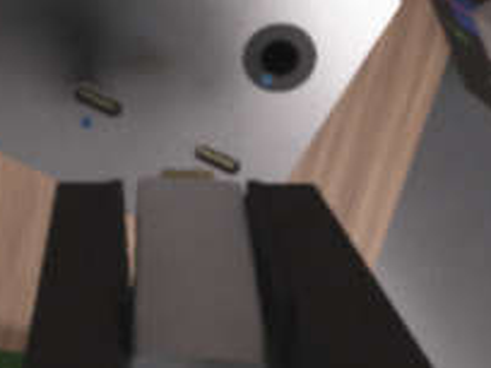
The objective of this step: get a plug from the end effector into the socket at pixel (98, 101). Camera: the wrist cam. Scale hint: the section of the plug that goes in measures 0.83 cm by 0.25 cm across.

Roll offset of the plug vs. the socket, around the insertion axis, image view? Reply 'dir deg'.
ccw 28
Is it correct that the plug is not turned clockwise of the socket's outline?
Yes
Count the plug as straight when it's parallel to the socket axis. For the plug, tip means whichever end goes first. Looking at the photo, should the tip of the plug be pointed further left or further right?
It should be pointed further left.
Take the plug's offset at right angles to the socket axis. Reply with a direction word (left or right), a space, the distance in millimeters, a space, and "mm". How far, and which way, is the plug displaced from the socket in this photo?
right 12.2 mm
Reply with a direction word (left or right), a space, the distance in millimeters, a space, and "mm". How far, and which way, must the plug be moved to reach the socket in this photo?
left 12.2 mm
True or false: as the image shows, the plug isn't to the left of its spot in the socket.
True
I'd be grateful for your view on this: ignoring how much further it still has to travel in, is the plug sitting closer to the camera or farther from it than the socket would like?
farther
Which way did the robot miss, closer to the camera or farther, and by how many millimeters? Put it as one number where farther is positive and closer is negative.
+4.6 mm
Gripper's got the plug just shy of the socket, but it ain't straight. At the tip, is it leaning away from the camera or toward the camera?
Toward
